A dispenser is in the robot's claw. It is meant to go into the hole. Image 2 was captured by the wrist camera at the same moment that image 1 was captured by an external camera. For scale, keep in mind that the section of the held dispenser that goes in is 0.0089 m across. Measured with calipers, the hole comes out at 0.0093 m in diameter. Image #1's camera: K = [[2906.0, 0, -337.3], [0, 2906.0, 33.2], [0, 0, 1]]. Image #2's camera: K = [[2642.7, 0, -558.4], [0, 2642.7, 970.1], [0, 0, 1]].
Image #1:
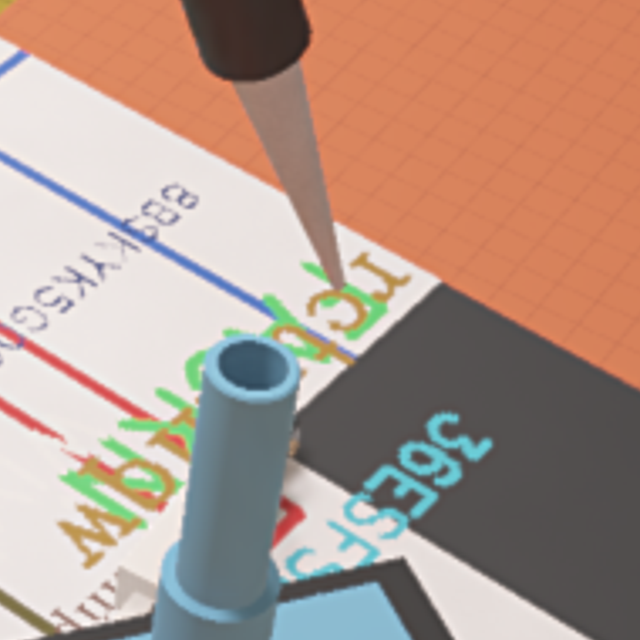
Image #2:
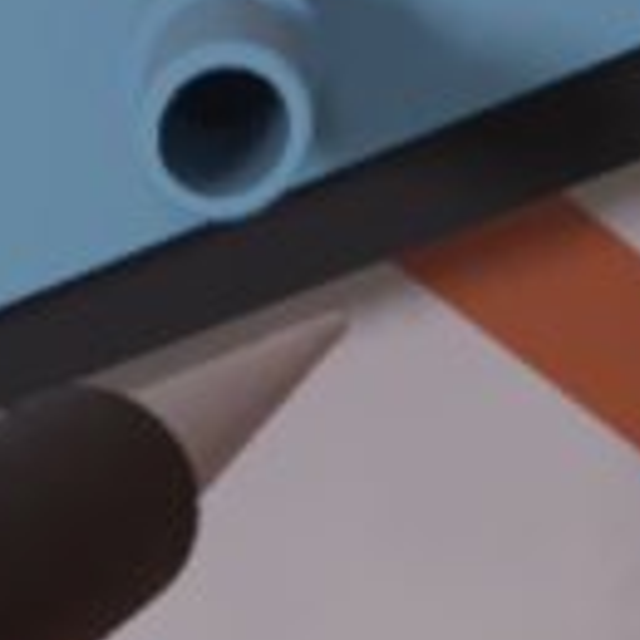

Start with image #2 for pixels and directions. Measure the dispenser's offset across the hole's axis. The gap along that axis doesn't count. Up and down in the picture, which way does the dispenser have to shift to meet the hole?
Up
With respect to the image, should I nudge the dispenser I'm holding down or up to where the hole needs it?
up
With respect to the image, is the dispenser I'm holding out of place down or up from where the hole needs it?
down
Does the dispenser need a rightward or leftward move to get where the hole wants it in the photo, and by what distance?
Leftward, 8.0 mm
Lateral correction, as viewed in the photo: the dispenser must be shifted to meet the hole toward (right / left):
Left
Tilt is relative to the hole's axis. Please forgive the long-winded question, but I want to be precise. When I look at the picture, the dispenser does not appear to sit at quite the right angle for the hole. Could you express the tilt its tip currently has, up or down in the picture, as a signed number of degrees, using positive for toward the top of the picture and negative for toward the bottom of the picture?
+4°
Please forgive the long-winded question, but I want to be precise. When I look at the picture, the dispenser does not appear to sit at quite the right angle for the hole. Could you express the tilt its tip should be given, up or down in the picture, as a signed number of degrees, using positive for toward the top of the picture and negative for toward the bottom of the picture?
-4°
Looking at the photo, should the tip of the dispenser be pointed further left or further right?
It should be pointed further left.
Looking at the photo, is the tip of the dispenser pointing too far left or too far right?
It's pointing too far right.
